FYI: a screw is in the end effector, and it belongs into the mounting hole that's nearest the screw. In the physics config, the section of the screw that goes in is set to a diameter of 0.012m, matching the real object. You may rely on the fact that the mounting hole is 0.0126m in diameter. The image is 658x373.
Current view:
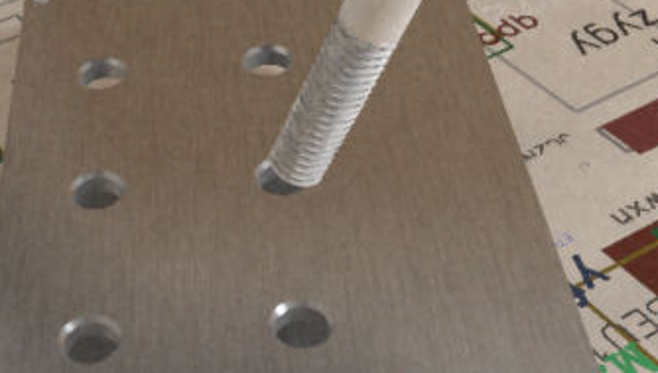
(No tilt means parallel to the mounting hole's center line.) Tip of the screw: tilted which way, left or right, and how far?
22° to the left

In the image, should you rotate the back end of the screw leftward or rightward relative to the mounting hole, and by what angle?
Leftward, 22°

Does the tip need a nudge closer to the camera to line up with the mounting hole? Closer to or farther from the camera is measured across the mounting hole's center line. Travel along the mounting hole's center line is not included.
yes

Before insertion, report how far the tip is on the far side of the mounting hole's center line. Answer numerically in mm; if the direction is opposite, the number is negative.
4.8

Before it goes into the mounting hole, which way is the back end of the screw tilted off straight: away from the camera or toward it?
The back end is tilted 3° toward the camera.

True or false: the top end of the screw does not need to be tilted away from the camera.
False

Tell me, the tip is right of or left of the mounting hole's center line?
left

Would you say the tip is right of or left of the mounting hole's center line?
left
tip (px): (295, 166)
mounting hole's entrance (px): (301, 323)
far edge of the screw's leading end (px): (295, 147)
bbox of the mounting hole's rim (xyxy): [274, 303, 329, 344]
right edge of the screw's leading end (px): (321, 173)
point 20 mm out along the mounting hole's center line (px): (301, 261)
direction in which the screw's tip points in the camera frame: [-0.30, 0.56, 0.77]
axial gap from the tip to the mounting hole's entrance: 42.3 mm
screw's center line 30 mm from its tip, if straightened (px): (294, 35)
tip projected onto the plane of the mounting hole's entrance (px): (296, 308)
